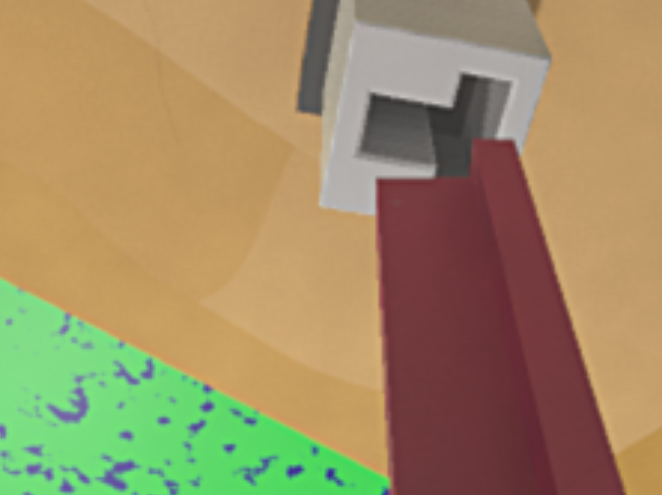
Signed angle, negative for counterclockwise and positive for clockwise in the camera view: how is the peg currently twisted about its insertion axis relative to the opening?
-10.9°
